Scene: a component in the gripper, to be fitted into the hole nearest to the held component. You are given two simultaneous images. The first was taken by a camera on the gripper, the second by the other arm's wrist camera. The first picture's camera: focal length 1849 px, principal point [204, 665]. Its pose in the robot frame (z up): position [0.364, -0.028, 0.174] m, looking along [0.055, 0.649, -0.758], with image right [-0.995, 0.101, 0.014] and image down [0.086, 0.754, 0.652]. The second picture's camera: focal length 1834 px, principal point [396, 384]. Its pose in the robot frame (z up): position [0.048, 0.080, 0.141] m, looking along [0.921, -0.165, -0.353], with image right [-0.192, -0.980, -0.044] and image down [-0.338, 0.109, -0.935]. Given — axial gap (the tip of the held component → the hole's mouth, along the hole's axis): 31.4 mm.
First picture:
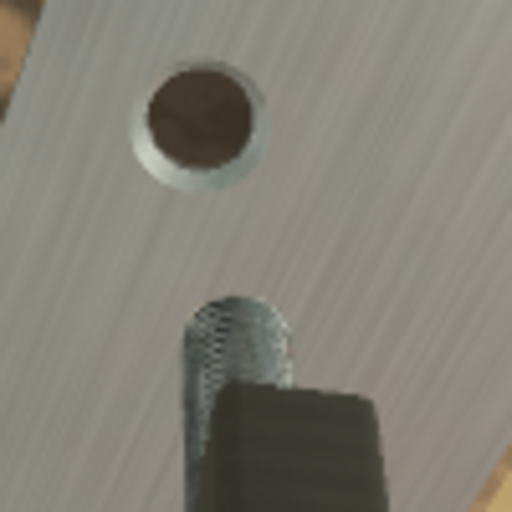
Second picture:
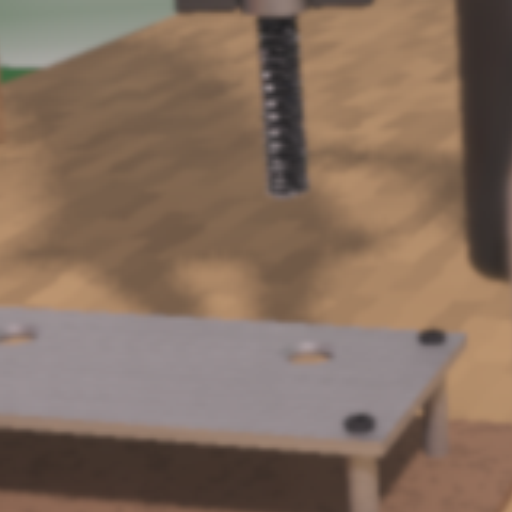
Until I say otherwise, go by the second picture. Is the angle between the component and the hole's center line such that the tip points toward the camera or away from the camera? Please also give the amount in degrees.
0°

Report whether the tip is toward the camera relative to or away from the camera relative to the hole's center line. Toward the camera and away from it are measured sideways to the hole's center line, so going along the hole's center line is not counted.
Toward

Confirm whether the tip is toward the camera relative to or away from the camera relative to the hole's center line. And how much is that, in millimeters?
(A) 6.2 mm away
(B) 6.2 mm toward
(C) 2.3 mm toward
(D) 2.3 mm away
C

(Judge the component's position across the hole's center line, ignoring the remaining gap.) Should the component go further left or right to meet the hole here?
right
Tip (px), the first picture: [236, 340]
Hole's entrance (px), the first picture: [200, 127]
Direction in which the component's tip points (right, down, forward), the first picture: [-0.01, -0.65, 0.76]
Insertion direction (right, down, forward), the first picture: [-0.01, -0.65, 0.76]
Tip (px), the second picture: [288, 192]
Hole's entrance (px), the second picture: [309, 352]
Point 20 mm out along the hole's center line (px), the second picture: [302, 249]
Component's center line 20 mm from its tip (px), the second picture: [281, 82]
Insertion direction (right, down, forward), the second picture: [0.04, 0.93, 0.35]
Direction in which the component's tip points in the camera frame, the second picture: [0.04, 0.93, 0.35]
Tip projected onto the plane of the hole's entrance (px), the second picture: [299, 357]
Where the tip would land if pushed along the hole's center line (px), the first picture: [226, 148]

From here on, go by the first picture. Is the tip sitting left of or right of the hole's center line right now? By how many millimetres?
Right, 2.1 mm

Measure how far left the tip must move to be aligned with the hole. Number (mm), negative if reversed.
2.1
